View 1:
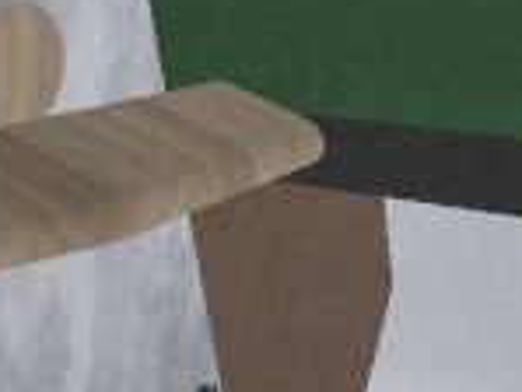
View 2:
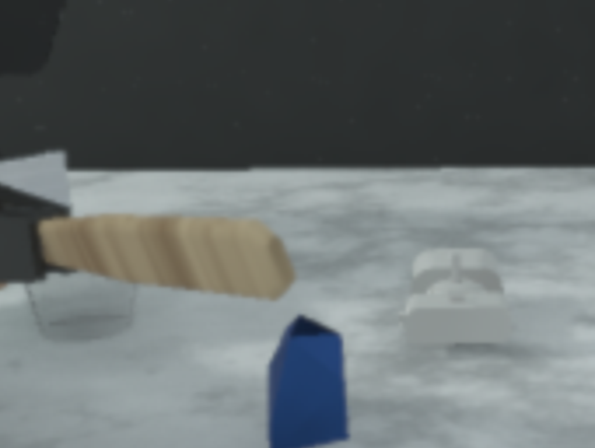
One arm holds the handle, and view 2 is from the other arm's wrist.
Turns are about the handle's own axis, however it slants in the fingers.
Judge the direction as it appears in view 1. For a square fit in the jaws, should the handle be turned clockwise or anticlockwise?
Anticlockwise
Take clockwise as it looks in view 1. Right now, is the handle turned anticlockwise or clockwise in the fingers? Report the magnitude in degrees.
Clockwise, 17.8 degrees
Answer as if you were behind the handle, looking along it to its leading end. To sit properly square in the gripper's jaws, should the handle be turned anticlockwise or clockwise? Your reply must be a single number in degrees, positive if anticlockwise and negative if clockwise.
17.8
